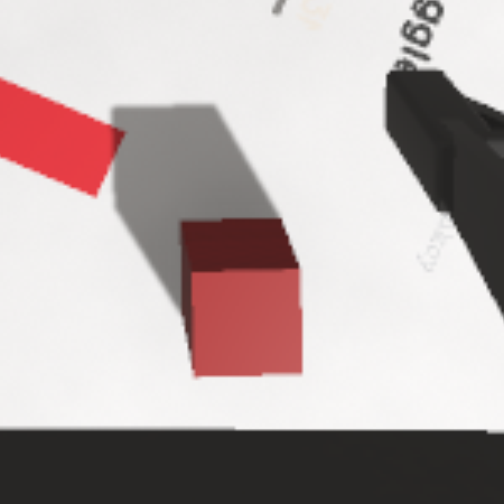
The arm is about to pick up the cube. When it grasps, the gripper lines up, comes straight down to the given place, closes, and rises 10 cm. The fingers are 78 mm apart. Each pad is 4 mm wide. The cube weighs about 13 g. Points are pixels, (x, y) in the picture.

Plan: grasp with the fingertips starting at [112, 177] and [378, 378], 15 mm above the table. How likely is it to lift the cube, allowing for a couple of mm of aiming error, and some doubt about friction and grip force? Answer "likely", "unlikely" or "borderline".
borderline
